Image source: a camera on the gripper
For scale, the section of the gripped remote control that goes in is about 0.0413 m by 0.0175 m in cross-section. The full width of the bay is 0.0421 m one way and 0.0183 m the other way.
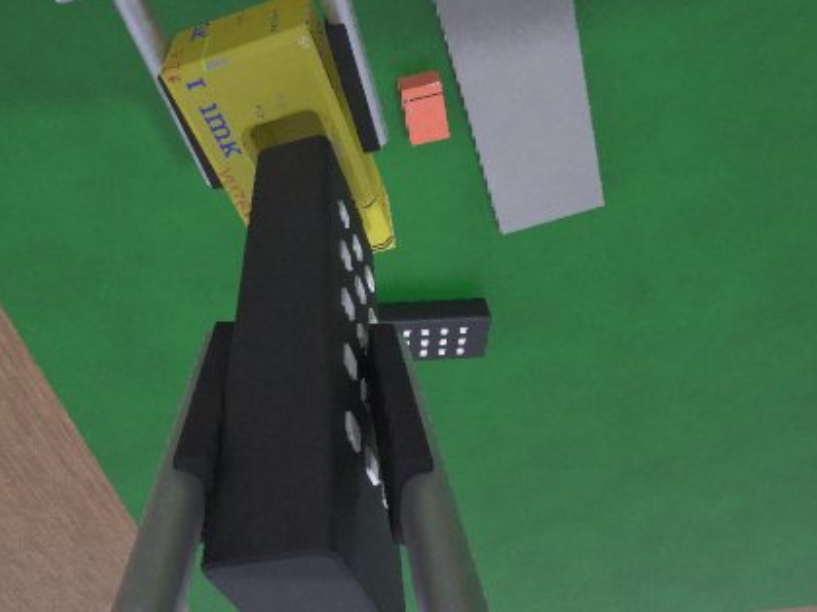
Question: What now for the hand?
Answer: Move the gripped remote control 2.2 mm to the left and 2.6 mm away from the viewer. Then push it straight in.
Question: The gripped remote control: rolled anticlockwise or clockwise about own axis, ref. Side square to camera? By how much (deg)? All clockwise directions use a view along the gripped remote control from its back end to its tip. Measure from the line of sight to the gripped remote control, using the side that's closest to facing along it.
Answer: anticlockwise, 18°
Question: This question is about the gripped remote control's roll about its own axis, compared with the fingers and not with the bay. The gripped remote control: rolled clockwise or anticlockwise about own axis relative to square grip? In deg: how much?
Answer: anticlockwise, 19°
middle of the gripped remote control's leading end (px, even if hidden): (318, 206)
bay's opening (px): (309, 185)
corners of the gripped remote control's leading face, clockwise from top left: (257, 151), (325, 133), (372, 254), (312, 268)
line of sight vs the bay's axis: 39°
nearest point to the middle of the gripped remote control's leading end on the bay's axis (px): (309, 214)
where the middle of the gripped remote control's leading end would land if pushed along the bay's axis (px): (317, 177)
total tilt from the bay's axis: 1°
